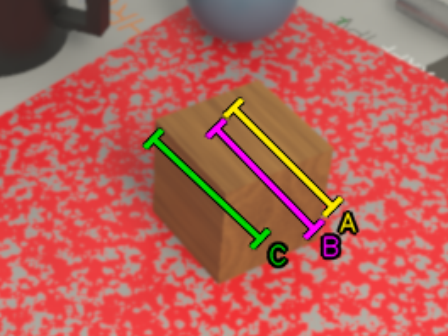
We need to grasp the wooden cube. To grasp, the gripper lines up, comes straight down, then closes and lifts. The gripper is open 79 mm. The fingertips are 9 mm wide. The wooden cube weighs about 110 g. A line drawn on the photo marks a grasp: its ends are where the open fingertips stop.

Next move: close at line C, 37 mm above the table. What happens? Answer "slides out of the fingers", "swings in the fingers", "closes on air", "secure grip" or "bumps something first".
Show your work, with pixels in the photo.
Open fingertips: (153, 138) and (260, 238)
Way in: clear.
The fingers overlap it by 19 mm from their tips.
Width at the pads: 55 mm
Once gripped, the pads press on it head-on.
Weight: about 110 g
Center of mass: (238, 181), 21 mm horizontally from the middle of where it's gripped
The pads can hold that.
Answer: secure grip
